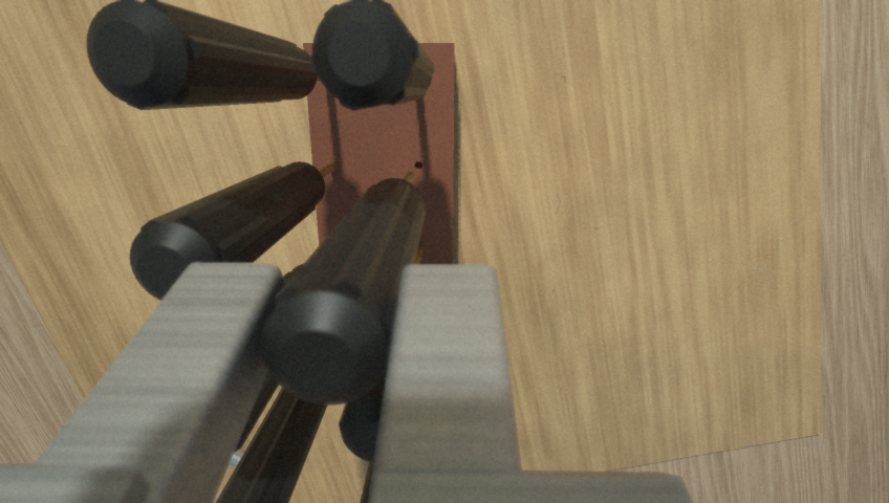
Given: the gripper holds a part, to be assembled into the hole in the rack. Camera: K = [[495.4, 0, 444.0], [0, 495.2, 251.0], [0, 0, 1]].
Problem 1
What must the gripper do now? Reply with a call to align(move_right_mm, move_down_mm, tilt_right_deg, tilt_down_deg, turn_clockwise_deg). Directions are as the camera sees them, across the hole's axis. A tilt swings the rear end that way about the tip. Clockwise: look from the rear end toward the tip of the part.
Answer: align(1.3, 0.0, 0, 0, 0)
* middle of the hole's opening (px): (418, 165)
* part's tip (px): (410, 175)
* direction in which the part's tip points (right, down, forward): [0.02, -0.31, 0.95]
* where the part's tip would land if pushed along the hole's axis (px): (415, 165)
